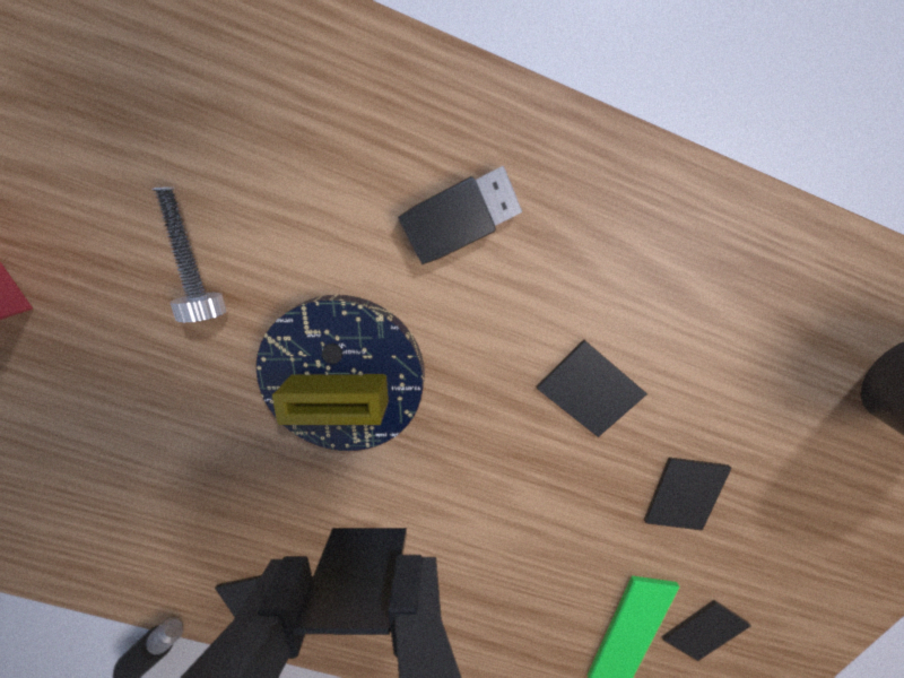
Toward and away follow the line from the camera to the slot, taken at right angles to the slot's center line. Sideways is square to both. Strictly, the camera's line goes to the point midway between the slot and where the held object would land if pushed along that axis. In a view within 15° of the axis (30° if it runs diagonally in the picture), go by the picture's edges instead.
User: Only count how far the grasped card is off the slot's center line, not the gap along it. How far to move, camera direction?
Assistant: 29.9 mm toward the camera.
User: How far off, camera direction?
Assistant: 29.9 mm too far from the camera.
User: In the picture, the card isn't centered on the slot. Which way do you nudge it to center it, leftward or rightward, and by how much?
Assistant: Leftward, 26.4 mm
